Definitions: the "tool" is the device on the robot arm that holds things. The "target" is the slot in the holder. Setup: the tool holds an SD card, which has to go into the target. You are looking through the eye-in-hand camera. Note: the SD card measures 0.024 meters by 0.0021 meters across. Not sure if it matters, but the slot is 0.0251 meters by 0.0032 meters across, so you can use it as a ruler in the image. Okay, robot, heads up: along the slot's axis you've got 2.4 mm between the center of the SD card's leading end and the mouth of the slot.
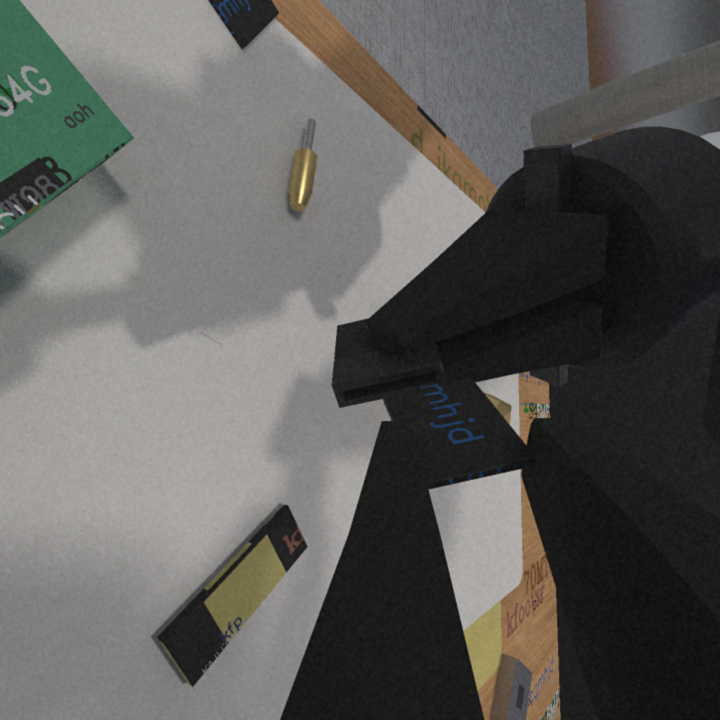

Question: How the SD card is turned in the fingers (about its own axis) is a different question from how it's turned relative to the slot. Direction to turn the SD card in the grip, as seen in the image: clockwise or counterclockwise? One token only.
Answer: clockwise

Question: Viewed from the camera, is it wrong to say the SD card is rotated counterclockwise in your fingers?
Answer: No

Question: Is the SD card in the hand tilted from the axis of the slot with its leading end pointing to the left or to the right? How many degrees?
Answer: 11° left

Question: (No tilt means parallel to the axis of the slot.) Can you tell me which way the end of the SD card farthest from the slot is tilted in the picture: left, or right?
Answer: Right

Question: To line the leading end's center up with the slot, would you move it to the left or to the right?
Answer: left

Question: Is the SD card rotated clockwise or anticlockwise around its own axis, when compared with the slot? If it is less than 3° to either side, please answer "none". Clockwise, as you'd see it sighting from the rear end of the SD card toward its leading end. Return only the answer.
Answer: clockwise

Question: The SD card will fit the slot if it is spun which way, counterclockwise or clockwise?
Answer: counterclockwise

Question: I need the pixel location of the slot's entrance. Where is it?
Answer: [388, 386]

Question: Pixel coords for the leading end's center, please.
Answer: [427, 389]

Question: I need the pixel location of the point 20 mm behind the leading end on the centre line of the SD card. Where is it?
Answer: [457, 437]

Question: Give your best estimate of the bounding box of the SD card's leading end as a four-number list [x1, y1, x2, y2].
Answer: [382, 377, 471, 401]

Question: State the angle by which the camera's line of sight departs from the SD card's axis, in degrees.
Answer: 38

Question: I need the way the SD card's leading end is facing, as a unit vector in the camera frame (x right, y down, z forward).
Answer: [-0.18, -0.47, 0.86]

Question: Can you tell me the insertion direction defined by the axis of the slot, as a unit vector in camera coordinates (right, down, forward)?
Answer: [0.01, -0.50, 0.87]

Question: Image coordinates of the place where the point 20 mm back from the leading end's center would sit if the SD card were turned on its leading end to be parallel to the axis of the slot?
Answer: [439, 439]
